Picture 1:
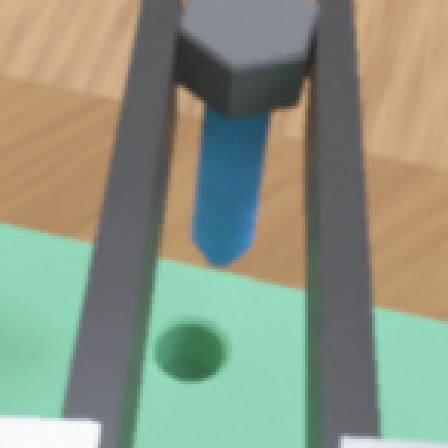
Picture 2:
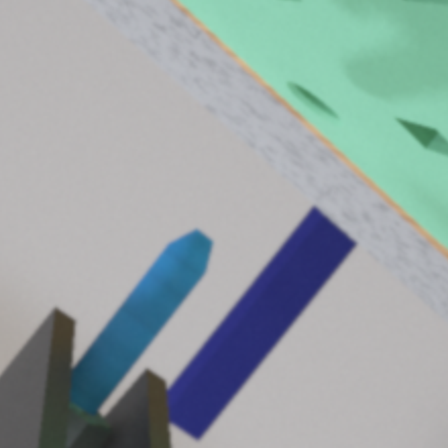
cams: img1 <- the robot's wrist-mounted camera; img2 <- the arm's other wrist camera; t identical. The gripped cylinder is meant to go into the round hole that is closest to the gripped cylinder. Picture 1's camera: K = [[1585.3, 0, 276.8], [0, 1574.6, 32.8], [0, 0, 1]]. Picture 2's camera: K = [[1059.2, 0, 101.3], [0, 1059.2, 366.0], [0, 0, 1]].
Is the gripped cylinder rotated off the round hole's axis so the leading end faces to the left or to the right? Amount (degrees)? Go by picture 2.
0°

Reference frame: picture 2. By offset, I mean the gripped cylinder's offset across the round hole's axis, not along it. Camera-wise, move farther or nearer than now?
Farther
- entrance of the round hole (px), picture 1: [189, 349]
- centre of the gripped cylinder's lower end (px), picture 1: [219, 257]
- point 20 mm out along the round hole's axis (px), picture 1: [199, 265]
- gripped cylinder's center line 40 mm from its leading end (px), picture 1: [246, 42]
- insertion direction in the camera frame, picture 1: [-0.10, 0.71, 0.70]
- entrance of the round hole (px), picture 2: [314, 104]
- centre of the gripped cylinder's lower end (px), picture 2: [205, 234]
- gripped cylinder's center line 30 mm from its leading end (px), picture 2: [96, 375]
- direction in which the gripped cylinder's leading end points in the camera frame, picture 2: [0.61, -0.79, -0.11]
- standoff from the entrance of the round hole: 28.6 mm
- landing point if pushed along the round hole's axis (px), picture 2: [313, 95]
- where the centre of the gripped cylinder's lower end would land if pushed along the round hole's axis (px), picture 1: [204, 379]
